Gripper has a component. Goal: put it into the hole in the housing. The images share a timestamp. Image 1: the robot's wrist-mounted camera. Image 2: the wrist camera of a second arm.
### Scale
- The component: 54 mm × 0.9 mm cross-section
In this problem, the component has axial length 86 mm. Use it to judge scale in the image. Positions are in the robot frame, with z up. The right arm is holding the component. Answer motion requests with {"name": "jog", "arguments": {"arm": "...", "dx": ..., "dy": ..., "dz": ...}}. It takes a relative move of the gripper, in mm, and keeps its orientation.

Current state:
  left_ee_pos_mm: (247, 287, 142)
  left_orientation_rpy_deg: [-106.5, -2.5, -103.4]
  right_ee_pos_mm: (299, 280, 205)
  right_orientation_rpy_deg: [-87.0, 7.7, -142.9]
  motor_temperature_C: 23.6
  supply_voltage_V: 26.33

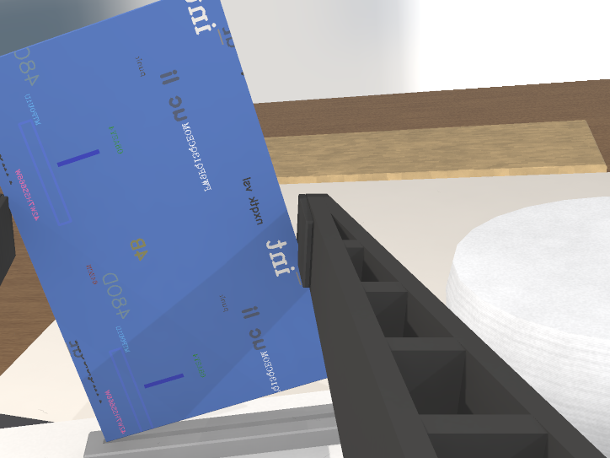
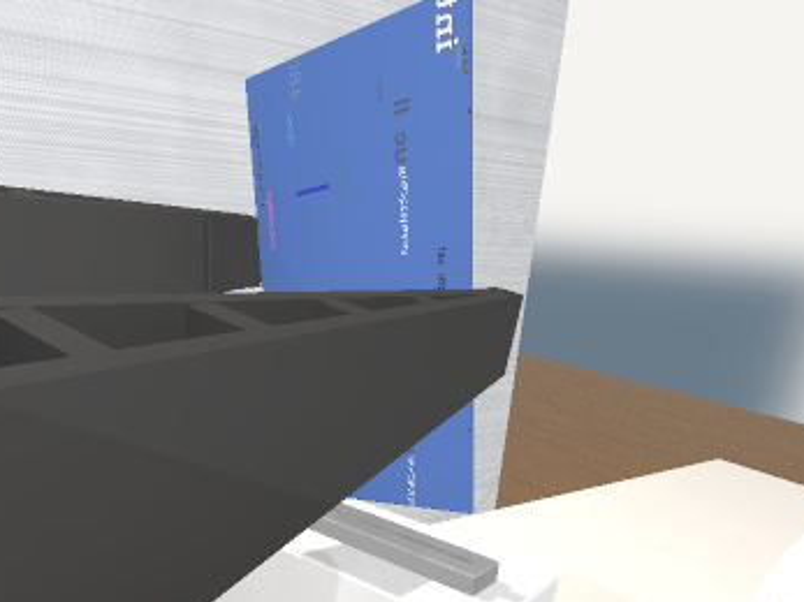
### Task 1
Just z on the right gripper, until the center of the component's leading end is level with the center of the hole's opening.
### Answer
{"name": "jog", "arguments": {"arm": "right", "dx": 0, "dy": 0, "dz": -5}}
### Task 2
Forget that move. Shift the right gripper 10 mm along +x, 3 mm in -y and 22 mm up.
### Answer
{"name": "jog", "arguments": {"arm": "right", "dx": 10, "dy": -3, "dz": 22}}
